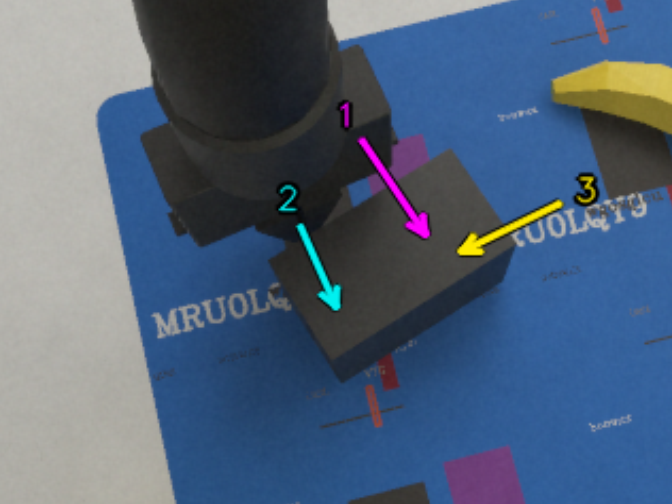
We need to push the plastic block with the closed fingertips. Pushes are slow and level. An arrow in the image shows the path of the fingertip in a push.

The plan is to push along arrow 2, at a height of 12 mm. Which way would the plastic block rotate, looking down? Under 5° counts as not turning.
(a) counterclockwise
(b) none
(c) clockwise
a
